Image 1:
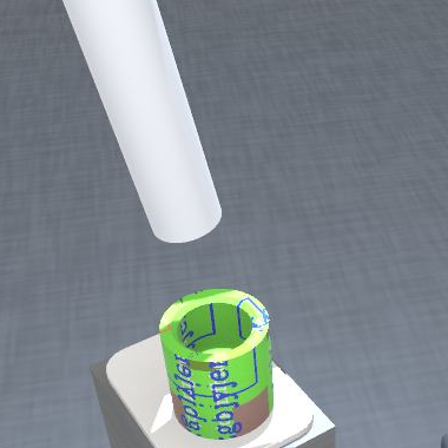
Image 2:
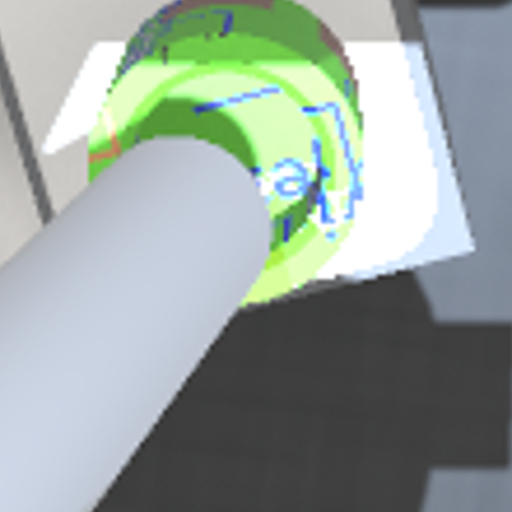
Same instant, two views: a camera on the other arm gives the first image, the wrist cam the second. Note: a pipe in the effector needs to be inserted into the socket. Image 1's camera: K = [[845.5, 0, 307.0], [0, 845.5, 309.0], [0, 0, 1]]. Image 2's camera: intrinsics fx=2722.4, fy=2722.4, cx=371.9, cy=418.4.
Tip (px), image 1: (186, 219)
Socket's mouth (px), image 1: (214, 323)
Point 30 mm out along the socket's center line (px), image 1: (201, 215)
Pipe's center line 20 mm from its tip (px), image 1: (158, 138)
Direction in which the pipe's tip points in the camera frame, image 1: [0.18, 0.71, 0.69]
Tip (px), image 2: (180, 227)
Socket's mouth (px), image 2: (226, 171)
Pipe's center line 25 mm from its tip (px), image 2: (105, 312)
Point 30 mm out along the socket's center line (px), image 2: (214, 256)
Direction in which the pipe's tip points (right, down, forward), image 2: [0.15, -0.31, 0.94]
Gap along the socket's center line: 28.3 mm
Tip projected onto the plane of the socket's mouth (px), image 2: (195, 149)
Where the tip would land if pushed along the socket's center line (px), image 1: (200, 320)

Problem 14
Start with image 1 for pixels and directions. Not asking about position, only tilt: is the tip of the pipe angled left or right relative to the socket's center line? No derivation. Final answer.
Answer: Right

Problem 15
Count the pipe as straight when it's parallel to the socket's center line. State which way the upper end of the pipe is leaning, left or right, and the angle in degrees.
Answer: Left, 9.4 degrees

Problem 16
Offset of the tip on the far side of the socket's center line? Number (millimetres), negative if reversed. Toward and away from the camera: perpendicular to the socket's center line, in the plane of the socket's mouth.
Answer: 1.5

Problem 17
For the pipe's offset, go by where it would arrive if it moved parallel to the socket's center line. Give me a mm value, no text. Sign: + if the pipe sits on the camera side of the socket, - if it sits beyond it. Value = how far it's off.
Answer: -1.5

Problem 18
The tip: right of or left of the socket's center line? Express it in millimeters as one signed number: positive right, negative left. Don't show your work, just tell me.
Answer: -3.0

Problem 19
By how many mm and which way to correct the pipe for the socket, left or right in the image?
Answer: 3.0 mm right

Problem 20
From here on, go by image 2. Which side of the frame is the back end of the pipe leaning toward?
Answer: Left

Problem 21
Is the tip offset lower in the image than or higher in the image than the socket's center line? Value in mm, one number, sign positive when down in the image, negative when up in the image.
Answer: -2.0
